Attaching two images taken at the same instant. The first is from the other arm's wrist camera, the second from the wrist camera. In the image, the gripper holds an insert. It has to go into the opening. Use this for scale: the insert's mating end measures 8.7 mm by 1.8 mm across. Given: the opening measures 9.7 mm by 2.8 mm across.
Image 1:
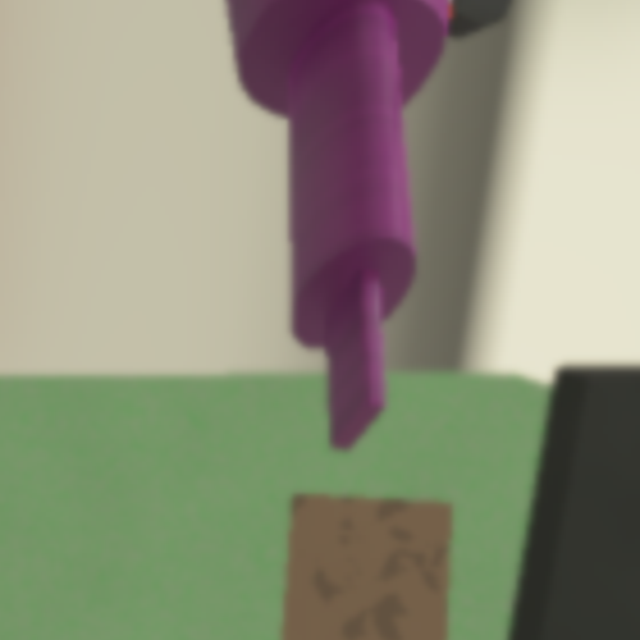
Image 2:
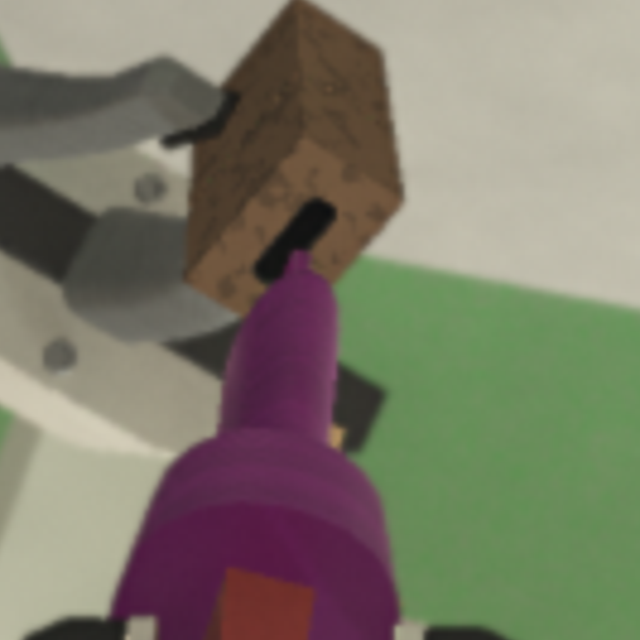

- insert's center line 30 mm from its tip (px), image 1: [342, 102]
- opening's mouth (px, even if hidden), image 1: [369, 548]
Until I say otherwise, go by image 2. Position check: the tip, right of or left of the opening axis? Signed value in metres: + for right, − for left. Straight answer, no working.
-0.001
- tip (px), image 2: [289, 291]
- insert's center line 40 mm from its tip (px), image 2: [252, 605]
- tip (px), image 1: [357, 428]
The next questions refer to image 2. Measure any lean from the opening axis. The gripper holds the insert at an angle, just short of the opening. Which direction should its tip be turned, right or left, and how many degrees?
Left, 4 degrees
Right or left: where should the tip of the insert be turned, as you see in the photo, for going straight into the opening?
left
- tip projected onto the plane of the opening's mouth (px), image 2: [287, 226]
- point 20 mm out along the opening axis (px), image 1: [383, 316]
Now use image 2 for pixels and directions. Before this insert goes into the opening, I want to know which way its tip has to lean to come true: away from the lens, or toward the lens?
Toward the lens
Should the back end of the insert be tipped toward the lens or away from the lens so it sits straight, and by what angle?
Away from the lens, 3°
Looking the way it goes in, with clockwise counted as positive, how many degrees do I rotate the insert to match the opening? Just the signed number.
+20
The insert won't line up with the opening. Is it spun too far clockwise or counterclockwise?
It's spun 20° too far counterclockwise.
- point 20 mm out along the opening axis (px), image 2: [299, 374]
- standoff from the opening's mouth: 0.010 m
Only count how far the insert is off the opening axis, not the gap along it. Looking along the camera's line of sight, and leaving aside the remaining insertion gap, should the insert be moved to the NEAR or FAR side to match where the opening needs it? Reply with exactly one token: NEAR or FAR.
FAR
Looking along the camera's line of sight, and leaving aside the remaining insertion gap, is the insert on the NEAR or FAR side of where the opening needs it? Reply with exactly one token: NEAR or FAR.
NEAR
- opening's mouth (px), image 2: [294, 242]
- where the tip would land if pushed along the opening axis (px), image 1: [349, 551]
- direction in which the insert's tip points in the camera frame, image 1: [0.05, 0.95, -0.29]
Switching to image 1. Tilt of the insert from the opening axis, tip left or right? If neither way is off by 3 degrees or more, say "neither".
right
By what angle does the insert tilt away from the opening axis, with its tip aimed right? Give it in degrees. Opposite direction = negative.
6
